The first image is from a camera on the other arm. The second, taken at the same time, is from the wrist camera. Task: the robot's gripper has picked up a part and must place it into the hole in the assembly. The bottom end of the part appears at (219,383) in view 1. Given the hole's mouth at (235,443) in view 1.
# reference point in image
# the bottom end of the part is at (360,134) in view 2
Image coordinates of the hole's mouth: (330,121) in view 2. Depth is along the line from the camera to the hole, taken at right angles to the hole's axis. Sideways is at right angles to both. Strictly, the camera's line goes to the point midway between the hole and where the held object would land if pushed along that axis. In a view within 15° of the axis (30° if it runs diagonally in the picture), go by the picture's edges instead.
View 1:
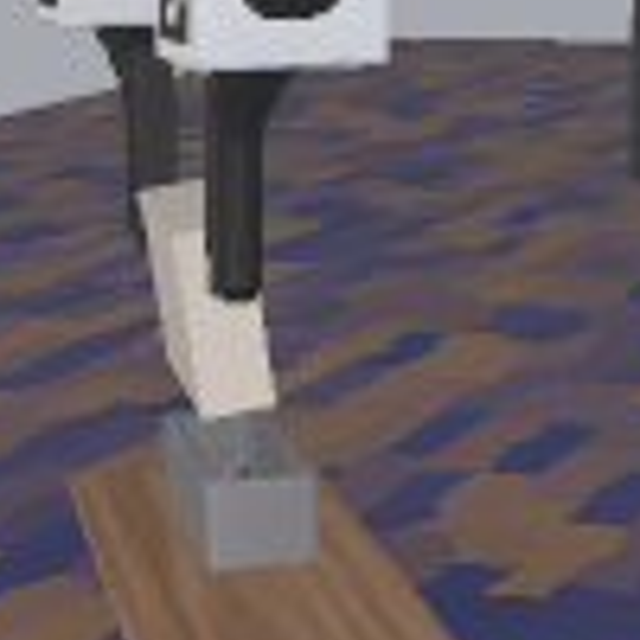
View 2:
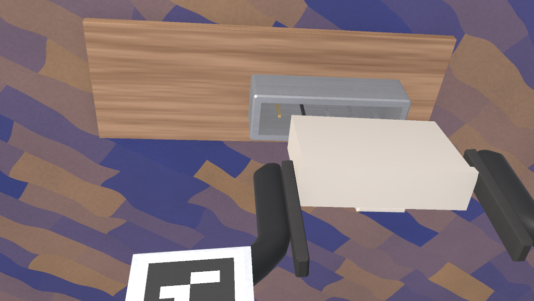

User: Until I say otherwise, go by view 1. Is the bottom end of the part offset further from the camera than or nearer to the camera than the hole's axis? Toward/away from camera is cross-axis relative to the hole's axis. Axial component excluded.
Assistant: further

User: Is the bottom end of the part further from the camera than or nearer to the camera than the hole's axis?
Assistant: further

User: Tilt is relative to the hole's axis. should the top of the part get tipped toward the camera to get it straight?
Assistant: no

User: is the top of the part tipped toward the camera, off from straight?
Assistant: yes

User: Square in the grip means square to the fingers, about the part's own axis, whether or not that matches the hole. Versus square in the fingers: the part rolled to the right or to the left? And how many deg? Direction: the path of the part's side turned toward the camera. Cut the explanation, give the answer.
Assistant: 7° left

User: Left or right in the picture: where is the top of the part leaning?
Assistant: Left

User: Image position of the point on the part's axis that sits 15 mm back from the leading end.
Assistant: (199,261)

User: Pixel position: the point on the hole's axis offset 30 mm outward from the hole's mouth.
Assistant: (227,190)

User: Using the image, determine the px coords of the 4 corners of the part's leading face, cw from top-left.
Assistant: (168,361), (234,348), (276,407), (203,422)

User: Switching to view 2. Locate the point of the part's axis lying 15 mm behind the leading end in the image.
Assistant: (377,169)

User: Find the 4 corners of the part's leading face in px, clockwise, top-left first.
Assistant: (291,114), (434,120), (425,152), (287,147)

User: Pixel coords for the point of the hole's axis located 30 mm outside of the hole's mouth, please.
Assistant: (357,211)

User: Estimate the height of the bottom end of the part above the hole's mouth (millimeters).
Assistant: 6.0

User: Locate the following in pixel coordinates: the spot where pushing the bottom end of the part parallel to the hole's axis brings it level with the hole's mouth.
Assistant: (355,119)

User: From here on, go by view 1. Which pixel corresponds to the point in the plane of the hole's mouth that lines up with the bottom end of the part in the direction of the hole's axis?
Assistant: (221,432)
